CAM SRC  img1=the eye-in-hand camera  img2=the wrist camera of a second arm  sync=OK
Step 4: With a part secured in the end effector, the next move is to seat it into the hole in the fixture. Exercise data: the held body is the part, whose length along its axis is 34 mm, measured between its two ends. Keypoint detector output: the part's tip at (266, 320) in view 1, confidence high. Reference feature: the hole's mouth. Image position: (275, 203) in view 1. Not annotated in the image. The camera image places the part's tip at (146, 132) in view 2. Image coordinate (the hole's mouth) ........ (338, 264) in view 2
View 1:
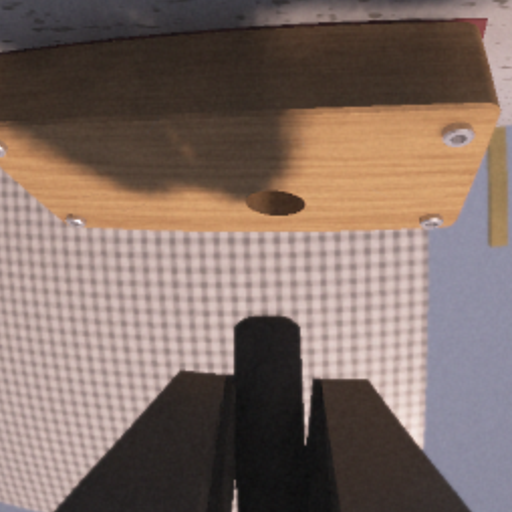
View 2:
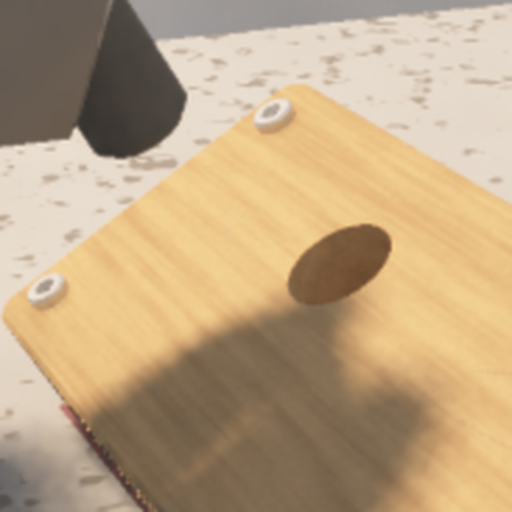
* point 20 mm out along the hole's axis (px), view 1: (269, 318)
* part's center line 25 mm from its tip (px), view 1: (272, 495)
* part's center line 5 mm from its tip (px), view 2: (116, 86)
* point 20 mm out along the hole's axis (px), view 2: (234, 96)
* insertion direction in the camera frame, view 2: [0.52, 0.71, 0.47]
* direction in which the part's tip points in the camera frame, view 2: [0.53, 0.74, 0.42]
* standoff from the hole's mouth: 22 mm
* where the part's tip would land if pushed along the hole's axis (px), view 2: (266, 312)
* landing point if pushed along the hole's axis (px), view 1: (274, 183)
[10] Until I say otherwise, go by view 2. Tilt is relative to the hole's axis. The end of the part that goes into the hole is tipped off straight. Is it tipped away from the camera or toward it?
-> toward
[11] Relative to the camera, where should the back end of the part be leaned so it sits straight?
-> Toward the camera
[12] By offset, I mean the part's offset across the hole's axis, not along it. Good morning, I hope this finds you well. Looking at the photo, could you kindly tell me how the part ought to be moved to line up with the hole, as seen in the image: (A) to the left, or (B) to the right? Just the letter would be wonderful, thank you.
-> B
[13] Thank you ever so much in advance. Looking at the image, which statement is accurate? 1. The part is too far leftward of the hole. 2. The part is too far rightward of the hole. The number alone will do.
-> 1
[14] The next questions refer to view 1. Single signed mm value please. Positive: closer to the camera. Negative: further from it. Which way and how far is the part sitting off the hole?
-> 8
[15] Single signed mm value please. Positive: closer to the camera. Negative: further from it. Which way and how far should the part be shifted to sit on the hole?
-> -8
